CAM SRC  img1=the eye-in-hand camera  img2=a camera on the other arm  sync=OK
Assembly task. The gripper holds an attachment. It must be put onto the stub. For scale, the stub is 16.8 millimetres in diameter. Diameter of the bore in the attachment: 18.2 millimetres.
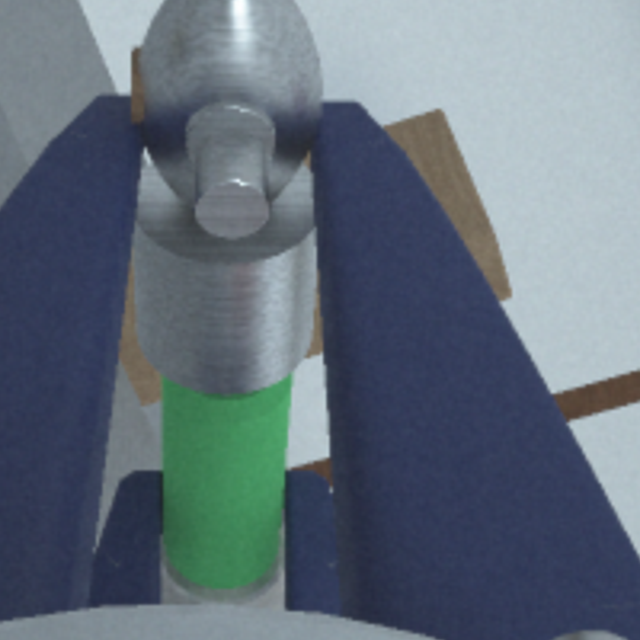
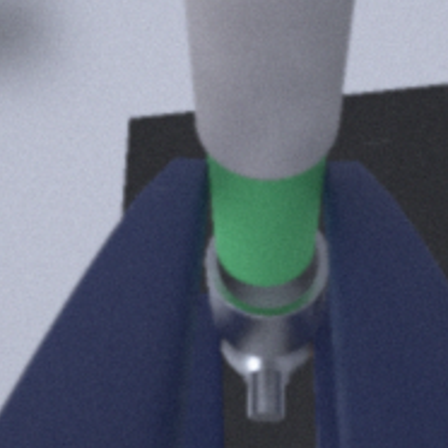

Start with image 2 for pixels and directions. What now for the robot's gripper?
It's lined up and straight, so slide it straight on.
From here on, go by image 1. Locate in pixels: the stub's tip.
[227, 361]
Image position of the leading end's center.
[224, 327]
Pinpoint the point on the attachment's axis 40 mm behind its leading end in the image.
[228, 62]
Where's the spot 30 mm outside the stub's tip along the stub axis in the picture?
[232, 180]
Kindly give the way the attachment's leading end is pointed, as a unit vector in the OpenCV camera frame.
[0.00, 0.79, 0.62]
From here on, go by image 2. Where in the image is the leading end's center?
[267, 259]
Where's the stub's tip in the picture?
[265, 245]
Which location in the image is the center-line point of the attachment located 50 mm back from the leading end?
[267, 353]
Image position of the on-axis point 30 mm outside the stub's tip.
[264, 310]
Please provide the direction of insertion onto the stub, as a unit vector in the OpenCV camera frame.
[0.00, -0.49, -0.87]
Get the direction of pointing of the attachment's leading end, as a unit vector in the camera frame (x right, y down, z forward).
[-0.01, -0.49, -0.87]
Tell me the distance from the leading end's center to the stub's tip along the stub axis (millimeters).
6.1 mm
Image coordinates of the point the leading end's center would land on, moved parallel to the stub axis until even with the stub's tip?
[268, 245]
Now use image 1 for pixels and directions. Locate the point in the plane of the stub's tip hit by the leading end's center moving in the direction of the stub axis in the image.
[223, 360]
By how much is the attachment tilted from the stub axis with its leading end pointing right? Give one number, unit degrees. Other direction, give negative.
0.5
